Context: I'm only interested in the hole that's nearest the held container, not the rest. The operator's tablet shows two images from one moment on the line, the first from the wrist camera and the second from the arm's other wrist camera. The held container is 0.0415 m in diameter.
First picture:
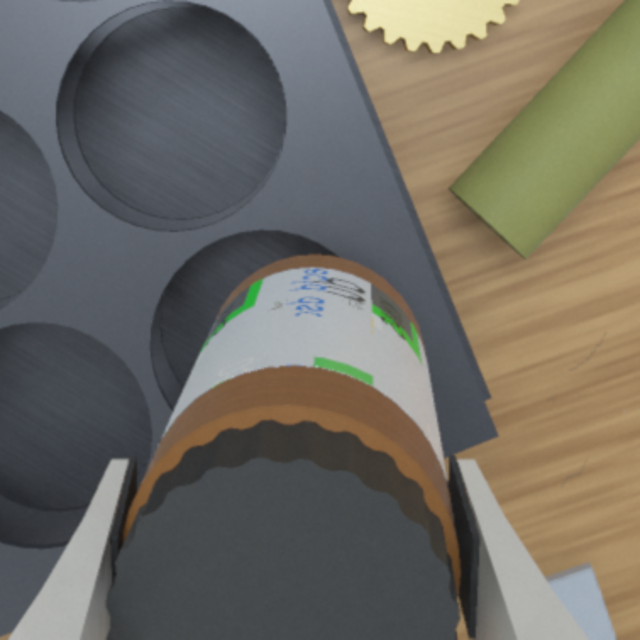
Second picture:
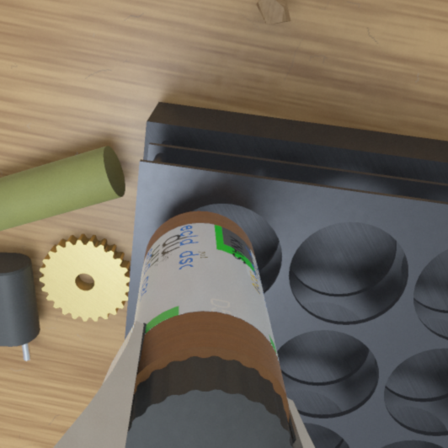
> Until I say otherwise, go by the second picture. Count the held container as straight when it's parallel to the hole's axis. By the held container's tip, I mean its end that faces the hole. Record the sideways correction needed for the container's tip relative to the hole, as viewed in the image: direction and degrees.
Right, 6°

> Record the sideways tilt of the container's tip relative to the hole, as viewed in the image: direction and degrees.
Left, 6°

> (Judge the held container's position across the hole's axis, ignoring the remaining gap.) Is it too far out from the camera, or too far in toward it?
Too far in toward the camera, 3.9 mm.

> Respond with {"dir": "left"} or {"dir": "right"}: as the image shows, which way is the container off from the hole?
{"dir": "left"}

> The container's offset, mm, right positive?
-9.2 mm

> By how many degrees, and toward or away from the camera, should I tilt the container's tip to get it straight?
2 degrees, toward the camera.
